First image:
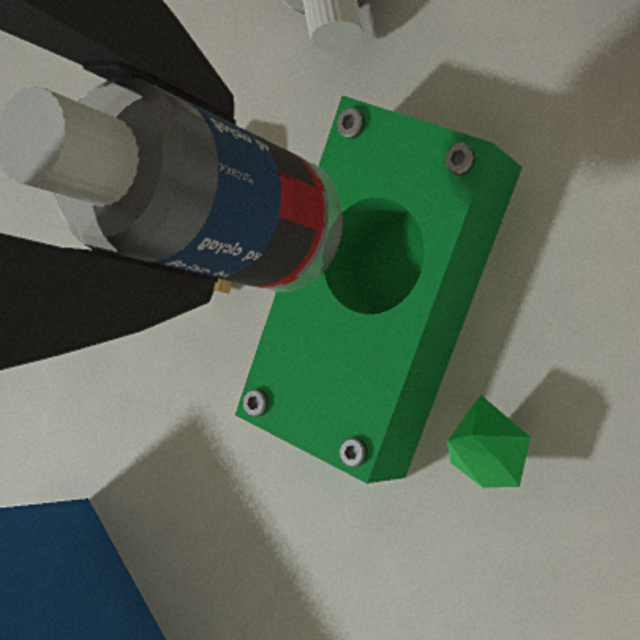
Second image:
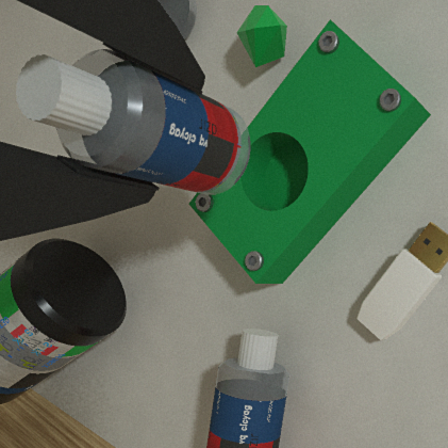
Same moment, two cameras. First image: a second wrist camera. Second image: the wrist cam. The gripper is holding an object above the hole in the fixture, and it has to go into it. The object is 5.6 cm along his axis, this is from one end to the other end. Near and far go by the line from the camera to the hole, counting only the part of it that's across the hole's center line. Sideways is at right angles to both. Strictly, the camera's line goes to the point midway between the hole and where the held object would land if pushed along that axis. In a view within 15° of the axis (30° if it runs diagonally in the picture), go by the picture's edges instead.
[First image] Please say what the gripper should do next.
It's lined up and straight, so slide it straight in.
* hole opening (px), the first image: (371, 256)
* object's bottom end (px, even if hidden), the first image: (292, 227)
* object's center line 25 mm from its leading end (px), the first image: (200, 195)
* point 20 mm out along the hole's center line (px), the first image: (321, 238)
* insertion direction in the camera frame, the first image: [0.39, -0.01, 0.92]
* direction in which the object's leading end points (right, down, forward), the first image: [0.39, -0.01, 0.92]
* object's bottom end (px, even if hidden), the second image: (216, 151)
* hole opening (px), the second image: (273, 171)
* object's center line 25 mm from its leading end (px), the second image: (154, 129)
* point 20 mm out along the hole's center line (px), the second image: (239, 159)
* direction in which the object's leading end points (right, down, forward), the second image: [0.38, -0.01, 0.92]
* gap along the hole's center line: 30.7 mm
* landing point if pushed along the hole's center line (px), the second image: (272, 171)
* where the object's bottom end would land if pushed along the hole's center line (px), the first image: (373, 256)
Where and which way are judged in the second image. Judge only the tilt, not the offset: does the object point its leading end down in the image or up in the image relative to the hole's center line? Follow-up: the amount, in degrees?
0 degrees
